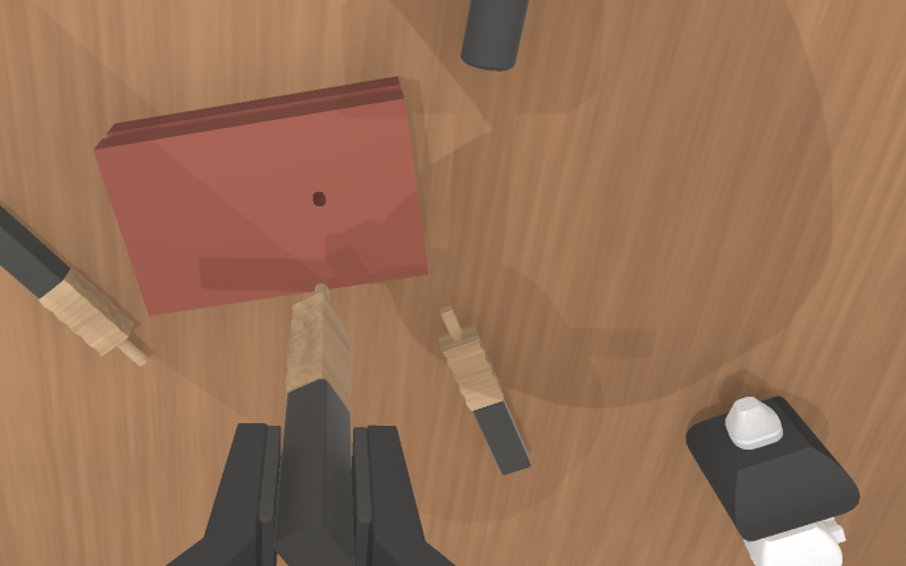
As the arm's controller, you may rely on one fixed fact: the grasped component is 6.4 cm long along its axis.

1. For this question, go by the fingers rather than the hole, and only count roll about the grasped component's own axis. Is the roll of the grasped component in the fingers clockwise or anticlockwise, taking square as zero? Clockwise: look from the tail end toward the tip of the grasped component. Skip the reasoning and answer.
Anticlockwise
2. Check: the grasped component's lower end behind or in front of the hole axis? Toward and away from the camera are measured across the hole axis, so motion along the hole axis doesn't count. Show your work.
Tip at (322, 290), hole at (319, 199)
Gap along the axis ≈ 26.0 mm
Pushed straight in, it lands at (323, 231)
Its miss has a component of 32.6 px away from the viewer
Scale that way ≈ 3.6 px/mm
Offset = 32.6 / 3.6 = 9.1 mm
Answer: Behind
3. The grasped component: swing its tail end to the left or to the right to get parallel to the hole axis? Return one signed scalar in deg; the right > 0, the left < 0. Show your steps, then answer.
Tip at (322, 290)
50 mm back along its center line: (316, 473)
If it were straight, that would be at (318, 474)
The difference has a component of 2.3 px to the left
At about 6.6 px/mm, that's 2.3 / 6.6 = 0.3 mm
Its tail end leans asin(0.3 / 50) = 0° that way
Answer: 0
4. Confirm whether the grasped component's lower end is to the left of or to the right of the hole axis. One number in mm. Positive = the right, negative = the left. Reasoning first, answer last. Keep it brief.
Tip at (322, 290), hole at (319, 199)
Gap along the axis ≈ 26.0 mm
Pushed straight in, it lands at (323, 231)
Its miss has a component of 5.0 px to the right
Scale that way ≈ 4.05 px/mm
Offset = 5.0 / 4.05 = 1.2 mm
Answer: +1.2
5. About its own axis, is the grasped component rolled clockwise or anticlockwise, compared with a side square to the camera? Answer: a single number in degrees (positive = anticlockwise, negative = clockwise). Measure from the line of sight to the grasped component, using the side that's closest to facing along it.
+31
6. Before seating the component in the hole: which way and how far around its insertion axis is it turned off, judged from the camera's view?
counterclockwise 19°
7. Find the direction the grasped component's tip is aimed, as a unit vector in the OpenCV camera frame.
[0.01, -0.41, 0.91]
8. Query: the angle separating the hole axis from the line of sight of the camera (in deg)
26
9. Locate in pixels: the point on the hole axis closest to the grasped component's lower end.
(317, 253)
